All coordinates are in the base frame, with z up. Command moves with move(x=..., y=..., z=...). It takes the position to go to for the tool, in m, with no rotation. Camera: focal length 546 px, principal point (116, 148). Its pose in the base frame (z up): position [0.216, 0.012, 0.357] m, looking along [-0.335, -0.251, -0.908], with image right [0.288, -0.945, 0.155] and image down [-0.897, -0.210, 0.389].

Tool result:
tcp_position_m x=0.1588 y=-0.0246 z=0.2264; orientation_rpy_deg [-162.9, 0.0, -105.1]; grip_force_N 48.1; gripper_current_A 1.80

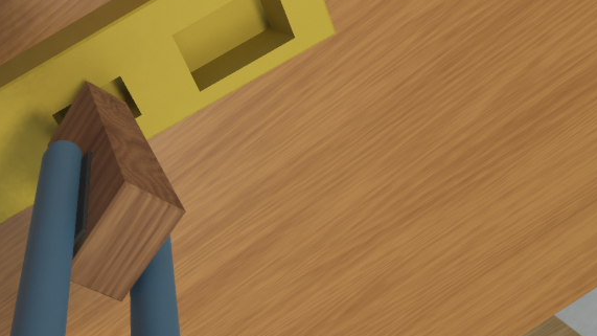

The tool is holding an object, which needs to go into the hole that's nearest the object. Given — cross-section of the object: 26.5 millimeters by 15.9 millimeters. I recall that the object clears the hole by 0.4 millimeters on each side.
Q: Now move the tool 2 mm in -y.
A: move(x=0.1588, y=-0.0266, z=0.2264)
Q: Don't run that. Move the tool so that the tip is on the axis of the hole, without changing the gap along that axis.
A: move(x=0.1615, y=-0.0284, z=0.2264)
